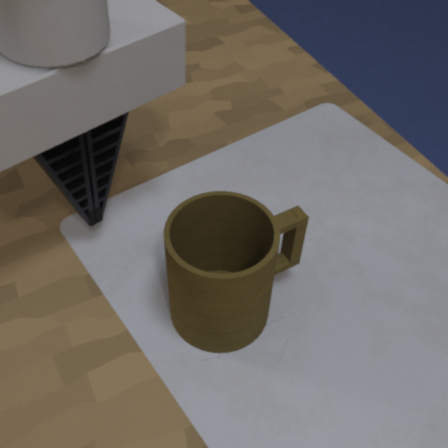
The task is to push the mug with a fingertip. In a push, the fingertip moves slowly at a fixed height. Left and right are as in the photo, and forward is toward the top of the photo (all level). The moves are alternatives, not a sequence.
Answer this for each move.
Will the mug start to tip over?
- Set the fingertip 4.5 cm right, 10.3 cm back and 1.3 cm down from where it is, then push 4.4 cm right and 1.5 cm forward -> No.
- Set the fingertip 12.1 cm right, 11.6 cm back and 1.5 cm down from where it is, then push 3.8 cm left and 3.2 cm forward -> No.
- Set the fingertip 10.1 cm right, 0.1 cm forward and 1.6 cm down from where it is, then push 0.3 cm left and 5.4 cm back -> No.
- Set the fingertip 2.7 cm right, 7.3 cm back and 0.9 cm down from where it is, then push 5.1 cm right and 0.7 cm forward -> No.
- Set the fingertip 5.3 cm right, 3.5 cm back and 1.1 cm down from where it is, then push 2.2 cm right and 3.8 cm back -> No.
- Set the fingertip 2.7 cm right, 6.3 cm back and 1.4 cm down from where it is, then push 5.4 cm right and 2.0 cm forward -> No.
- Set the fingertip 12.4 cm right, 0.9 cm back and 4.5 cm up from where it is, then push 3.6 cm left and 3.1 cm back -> No.
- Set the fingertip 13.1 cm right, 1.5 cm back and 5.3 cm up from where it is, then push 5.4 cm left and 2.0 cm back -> No.
